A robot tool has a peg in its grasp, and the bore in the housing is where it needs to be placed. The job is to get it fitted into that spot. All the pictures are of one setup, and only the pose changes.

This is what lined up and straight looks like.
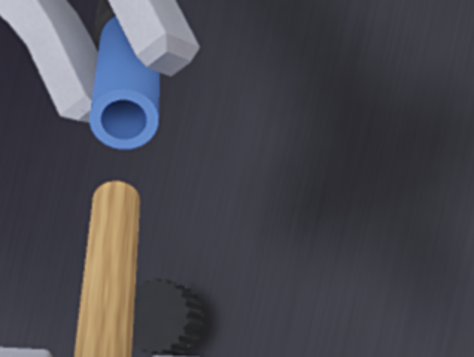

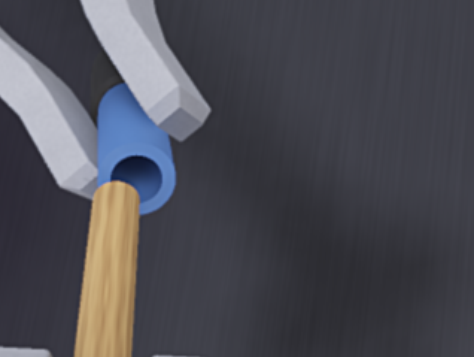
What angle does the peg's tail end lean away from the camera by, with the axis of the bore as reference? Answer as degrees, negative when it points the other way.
+12
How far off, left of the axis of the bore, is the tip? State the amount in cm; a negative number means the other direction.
+0.33
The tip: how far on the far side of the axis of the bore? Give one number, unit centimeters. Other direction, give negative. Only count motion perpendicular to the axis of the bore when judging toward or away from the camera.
+0.29
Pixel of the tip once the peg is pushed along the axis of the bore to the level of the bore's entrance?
(116, 197)

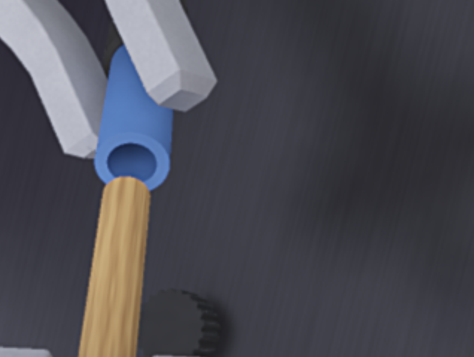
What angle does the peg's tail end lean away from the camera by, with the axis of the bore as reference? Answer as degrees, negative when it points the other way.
0
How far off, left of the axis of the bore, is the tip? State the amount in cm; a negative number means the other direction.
+0.02
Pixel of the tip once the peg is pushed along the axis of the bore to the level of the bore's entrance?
(130, 163)

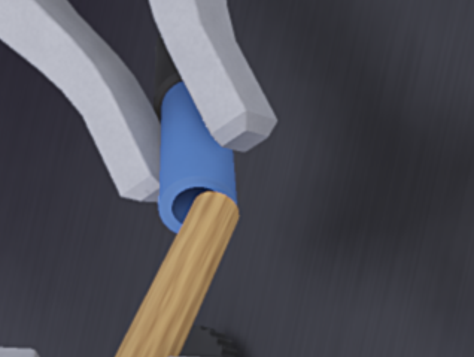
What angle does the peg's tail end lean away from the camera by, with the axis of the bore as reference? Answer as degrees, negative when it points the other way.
-2
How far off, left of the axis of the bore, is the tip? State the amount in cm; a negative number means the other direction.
-0.27
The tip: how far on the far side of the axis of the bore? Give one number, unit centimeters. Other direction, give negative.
-0.04
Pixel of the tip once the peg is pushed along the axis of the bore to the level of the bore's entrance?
(215, 204)

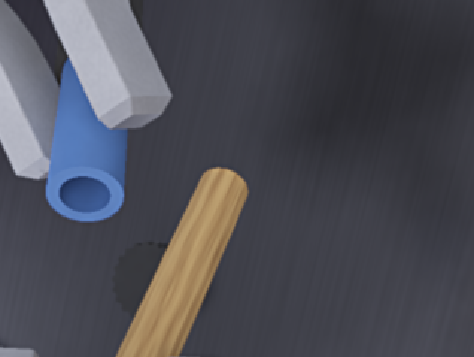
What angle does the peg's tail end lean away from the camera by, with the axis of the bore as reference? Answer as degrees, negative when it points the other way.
0
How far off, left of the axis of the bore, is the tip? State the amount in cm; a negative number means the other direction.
-2.11
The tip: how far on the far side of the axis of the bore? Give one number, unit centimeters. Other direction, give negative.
-0.49
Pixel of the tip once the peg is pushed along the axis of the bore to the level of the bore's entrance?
(223, 176)

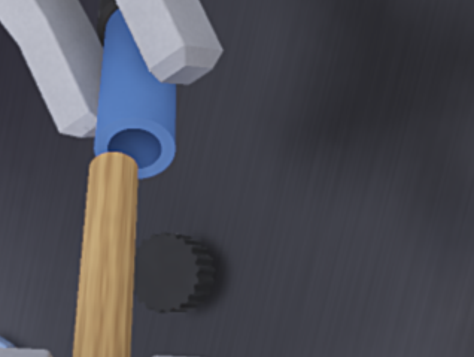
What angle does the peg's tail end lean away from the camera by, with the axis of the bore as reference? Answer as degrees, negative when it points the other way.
+2
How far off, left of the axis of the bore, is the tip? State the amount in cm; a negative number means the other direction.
+0.29
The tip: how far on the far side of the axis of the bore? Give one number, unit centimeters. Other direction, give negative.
+0.22
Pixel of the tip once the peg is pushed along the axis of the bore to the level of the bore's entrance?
(114, 158)

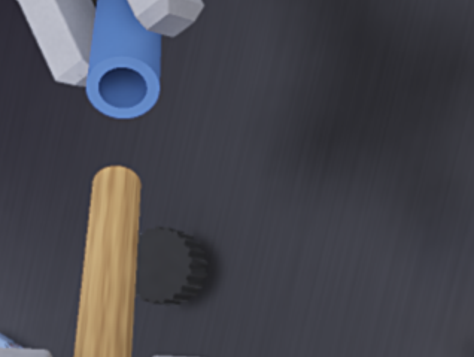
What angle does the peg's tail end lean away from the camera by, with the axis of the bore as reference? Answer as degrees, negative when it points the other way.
0
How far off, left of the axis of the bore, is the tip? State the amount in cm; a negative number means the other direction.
-0.04
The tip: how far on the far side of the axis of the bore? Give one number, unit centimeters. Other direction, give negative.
+0.35
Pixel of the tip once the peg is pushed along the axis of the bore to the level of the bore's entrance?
(123, 105)
